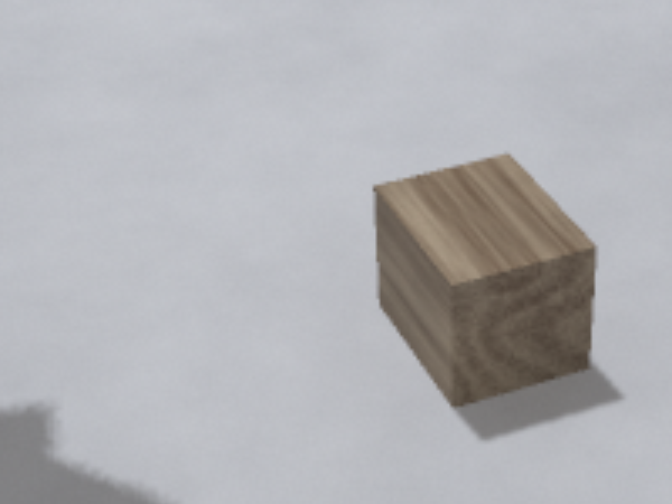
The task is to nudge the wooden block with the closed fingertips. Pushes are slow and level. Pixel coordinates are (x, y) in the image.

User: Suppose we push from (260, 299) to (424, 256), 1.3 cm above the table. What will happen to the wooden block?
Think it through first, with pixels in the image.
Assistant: In the image, it goes mostly right.
The center of mass is at (481, 277). Projected to the push's height, it's at (481, 290).
The push's line passes above the center of mass.
Pushing right, above the center of mass, turns it clockwise.
Answer: It slides, and turns clockwise by about 30° (seen from above).
